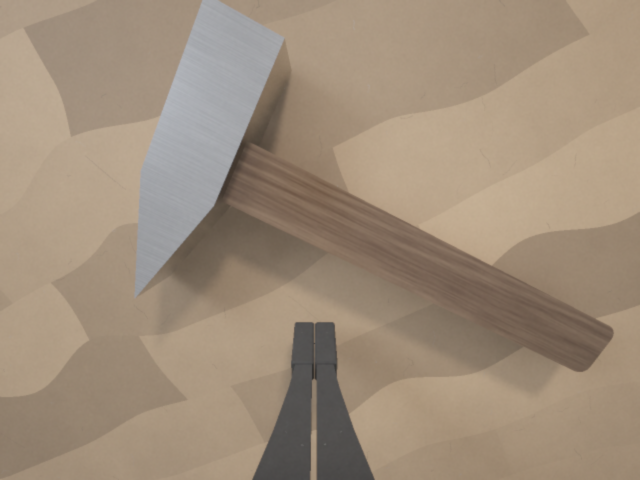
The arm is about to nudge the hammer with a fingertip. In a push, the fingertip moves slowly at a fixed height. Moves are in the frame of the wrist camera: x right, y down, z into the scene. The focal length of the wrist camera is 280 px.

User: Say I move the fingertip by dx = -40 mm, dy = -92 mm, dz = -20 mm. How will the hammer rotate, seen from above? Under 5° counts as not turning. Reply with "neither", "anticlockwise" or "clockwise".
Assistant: anticlockwise

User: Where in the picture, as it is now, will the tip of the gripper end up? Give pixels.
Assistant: (195, 73)

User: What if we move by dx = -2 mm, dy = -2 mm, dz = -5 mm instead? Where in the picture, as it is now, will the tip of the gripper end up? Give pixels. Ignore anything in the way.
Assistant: (309, 328)
